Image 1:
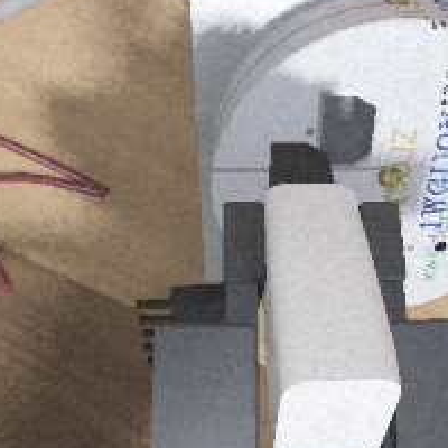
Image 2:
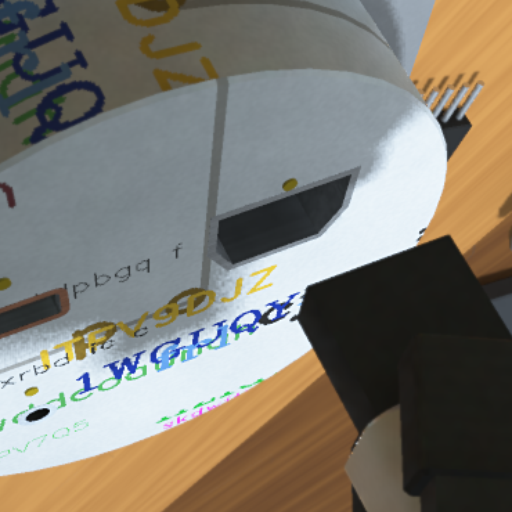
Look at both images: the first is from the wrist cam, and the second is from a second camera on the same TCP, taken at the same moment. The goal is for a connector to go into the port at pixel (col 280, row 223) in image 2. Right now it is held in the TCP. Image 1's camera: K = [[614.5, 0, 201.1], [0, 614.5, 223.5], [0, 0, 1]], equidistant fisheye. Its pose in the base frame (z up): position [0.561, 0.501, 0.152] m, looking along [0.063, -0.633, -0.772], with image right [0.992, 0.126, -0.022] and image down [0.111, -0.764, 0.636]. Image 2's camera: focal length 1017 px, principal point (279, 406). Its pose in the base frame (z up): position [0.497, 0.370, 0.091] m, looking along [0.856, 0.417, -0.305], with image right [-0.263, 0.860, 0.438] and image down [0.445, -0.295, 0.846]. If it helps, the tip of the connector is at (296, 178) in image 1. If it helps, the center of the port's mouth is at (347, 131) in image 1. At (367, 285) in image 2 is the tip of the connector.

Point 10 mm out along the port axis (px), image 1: (355, 154)
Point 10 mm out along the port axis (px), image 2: (314, 285)
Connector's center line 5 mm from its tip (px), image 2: (388, 321)
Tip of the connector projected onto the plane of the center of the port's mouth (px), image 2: (294, 158)
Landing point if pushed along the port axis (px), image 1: (288, 131)
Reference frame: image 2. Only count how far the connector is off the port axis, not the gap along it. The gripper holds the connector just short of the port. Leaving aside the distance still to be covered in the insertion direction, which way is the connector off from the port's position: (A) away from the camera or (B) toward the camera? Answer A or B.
B
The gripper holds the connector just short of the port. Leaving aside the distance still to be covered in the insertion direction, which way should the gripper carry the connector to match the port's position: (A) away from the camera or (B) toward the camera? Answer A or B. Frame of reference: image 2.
A
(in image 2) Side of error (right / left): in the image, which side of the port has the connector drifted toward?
Right
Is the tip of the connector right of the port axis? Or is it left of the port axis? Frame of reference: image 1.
Left
